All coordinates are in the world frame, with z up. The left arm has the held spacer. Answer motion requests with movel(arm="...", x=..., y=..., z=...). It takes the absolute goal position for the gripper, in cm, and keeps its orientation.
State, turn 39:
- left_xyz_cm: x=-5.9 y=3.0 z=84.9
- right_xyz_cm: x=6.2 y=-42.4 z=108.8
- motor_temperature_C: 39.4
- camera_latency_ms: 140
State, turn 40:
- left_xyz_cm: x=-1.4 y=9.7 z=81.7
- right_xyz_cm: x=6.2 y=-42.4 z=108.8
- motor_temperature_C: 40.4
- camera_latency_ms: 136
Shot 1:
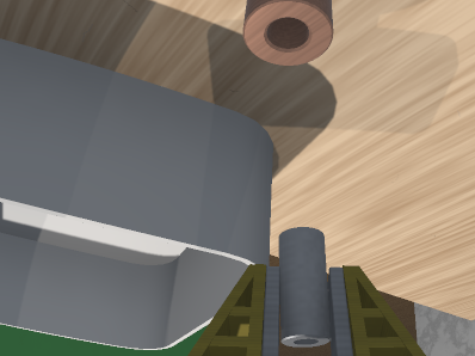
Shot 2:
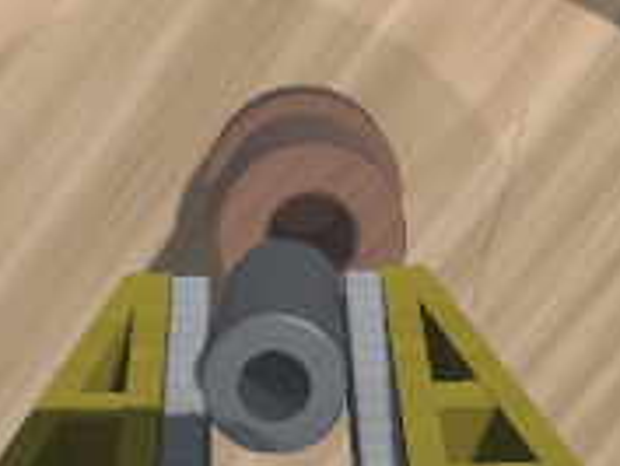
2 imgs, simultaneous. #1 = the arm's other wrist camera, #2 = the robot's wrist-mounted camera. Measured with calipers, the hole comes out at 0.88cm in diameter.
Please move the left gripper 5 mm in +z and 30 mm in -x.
movel(arm="left", x=-4.4, y=9.7, z=82.2)
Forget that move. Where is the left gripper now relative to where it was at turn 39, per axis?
x=4.5 y=6.7 z=-3.2
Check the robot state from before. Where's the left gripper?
x=-1.4 y=9.7 z=81.7
